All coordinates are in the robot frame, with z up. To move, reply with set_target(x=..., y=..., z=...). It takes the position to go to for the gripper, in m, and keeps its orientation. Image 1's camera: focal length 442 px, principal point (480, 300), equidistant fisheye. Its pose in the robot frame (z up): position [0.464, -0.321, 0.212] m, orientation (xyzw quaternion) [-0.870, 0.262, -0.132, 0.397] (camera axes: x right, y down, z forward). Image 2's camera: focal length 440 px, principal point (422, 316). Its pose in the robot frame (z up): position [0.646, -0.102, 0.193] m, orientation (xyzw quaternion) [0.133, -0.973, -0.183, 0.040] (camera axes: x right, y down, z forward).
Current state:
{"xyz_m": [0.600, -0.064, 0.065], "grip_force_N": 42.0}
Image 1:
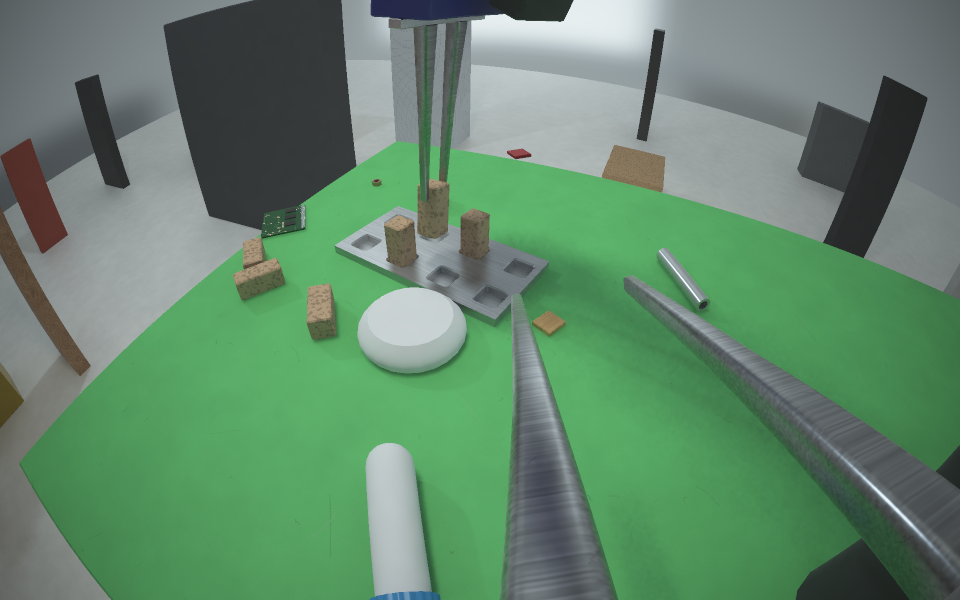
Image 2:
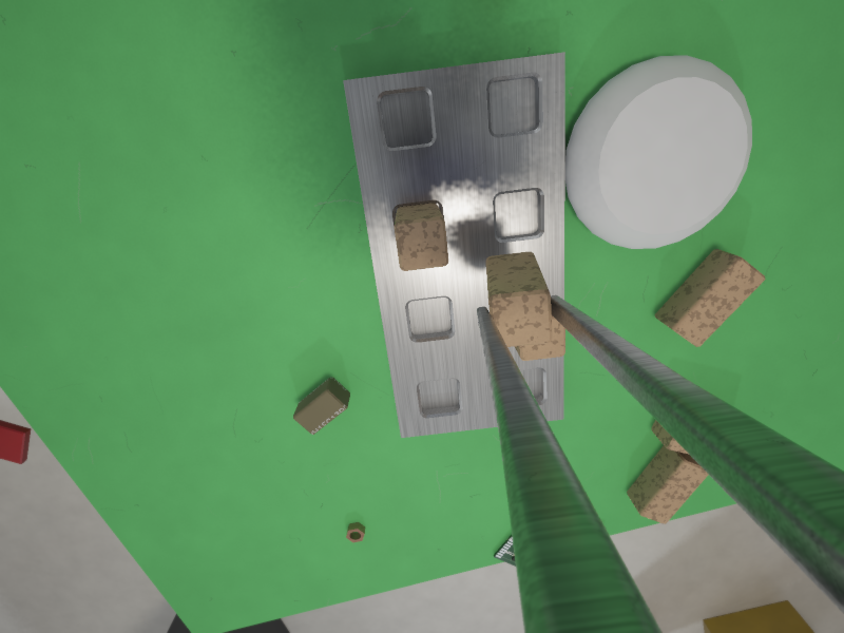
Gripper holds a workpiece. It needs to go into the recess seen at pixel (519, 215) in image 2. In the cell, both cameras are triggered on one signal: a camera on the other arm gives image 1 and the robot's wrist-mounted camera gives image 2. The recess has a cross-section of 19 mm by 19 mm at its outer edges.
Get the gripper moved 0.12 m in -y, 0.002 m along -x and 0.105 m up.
set_target(x=0.598, y=-0.184, z=0.170)

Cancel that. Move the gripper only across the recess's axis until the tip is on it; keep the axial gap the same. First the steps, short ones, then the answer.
Now at [0.600, -0.064, 0.065]
Move by [-0.003, -0.020, 0.000]
x: 0.600 - 0.003 = 0.597
y: -0.064 - 0.020 = -0.084
z: 0.065 + 0.000 = 0.065
Answer: set_target(x=0.597, y=-0.084, z=0.065)

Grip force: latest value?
42.0 N
